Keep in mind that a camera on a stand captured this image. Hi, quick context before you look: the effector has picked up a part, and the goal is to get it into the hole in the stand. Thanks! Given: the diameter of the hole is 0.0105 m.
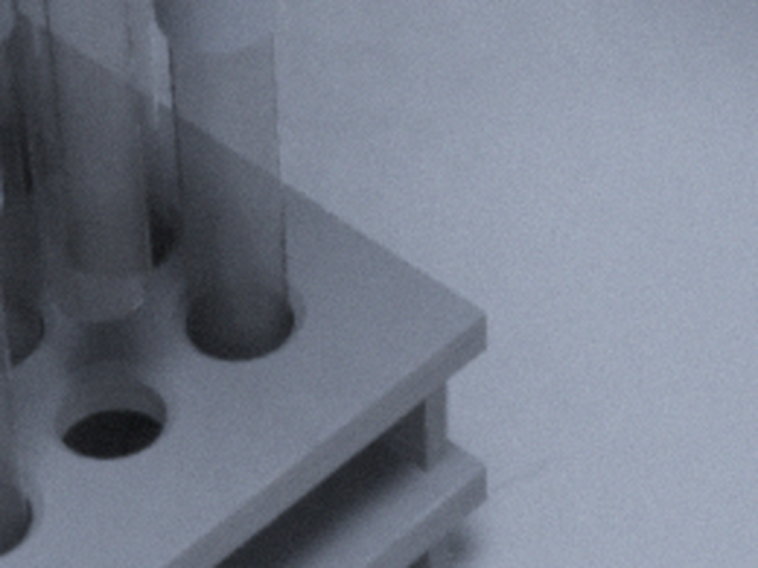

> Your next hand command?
It's lined up and straight, so push it straight in.
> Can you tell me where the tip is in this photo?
(99, 287)
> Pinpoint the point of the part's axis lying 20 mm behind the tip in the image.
(83, 126)
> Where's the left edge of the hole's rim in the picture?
(53, 417)
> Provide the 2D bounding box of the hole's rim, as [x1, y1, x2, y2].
[53, 369, 166, 451]
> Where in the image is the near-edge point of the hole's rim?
(114, 451)
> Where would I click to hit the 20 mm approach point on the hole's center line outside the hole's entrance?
(95, 258)
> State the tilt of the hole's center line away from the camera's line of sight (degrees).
43
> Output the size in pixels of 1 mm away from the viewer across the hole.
7.8
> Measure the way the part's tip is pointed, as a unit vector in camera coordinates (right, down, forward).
[-0.06, 0.76, 0.64]
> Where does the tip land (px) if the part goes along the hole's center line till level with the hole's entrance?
(111, 409)
